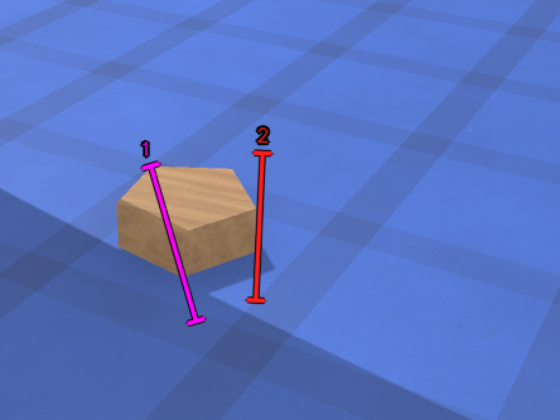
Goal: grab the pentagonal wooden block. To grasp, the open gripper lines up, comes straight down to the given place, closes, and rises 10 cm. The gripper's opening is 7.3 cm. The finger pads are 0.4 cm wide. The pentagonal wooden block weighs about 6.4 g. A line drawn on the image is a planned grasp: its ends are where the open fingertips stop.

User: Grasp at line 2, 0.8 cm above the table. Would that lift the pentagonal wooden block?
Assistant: No
